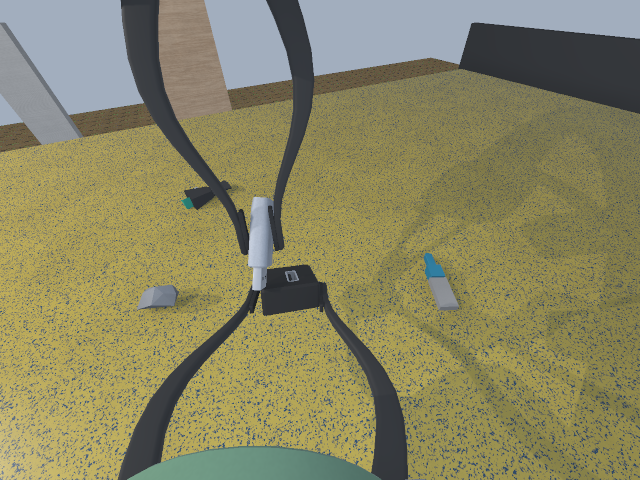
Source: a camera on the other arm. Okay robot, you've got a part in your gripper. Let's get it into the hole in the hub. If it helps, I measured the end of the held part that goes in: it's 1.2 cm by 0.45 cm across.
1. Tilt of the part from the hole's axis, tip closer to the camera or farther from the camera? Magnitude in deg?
Closer, 19 degrees
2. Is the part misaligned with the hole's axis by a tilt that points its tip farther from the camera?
No
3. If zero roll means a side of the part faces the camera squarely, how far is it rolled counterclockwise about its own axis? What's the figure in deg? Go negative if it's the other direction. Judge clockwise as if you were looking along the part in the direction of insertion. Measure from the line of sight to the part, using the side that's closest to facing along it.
-14
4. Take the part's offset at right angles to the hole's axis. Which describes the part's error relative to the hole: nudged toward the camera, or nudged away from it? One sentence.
It's nudged toward the camera.
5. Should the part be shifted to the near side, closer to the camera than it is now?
No
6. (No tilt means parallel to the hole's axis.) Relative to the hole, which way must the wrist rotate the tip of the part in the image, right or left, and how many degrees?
Right, 7 degrees
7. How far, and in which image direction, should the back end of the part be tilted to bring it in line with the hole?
7° to the left
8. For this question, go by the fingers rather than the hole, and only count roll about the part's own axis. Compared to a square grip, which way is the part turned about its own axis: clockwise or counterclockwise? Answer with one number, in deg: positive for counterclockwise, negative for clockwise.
-9
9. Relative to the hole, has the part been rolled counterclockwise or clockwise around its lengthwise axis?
Clockwise
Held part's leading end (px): (259, 288)
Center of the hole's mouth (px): (291, 275)
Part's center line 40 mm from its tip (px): (263, 214)
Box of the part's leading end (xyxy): [251, 286, 266, 290]
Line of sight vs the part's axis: 80 degrees
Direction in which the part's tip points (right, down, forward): [-0.05, 1.00, -0.01]
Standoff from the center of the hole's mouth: 2.2 mm
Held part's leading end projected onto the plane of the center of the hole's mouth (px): (259, 292)
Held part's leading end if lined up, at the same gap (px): (291, 272)
